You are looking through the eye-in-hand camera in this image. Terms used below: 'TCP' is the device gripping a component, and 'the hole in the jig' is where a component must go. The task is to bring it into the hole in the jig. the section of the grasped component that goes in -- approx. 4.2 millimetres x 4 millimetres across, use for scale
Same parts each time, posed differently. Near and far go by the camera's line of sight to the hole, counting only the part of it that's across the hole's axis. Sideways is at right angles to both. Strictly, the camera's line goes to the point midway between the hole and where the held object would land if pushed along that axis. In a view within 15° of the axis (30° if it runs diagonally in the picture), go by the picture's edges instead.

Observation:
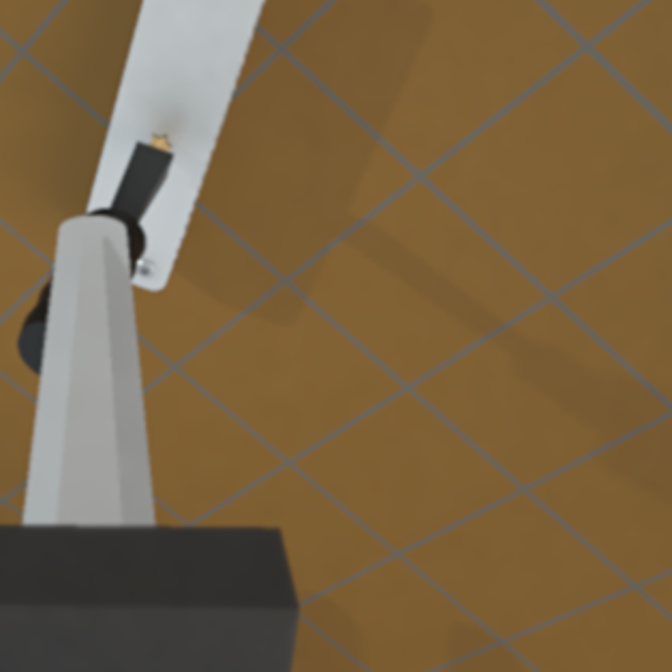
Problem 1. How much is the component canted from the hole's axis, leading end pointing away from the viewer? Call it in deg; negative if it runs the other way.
0
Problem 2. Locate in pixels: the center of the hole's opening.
(160, 143)
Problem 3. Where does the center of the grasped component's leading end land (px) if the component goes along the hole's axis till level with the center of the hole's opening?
(160, 143)

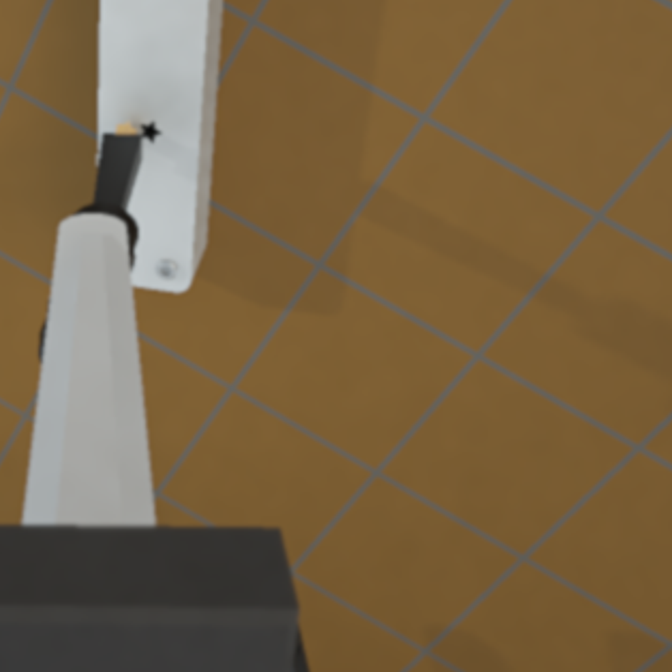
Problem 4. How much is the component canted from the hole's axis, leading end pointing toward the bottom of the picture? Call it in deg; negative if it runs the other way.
-9
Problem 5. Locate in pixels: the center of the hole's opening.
(149, 131)
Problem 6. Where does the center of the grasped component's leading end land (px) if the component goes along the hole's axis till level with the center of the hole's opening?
(126, 128)

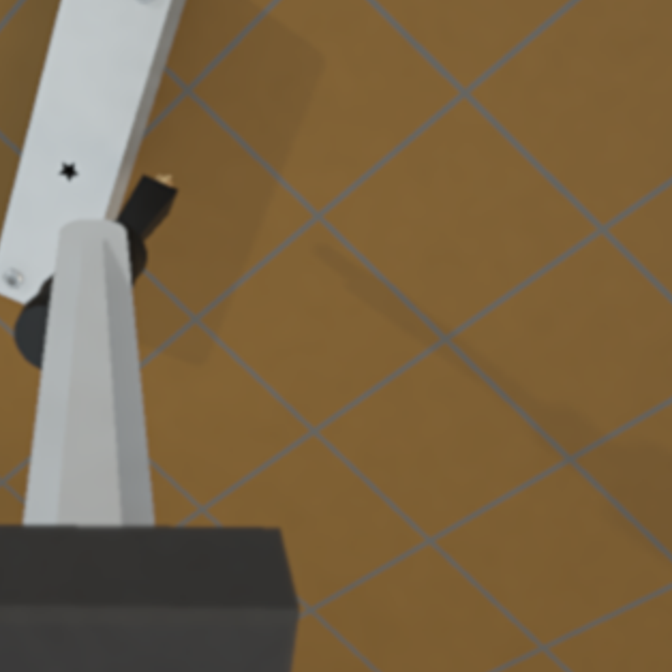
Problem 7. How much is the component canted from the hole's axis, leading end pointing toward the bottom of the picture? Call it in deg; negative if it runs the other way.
2
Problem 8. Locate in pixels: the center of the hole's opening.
(68, 171)
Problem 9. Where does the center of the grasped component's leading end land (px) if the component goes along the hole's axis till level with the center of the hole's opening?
(167, 178)
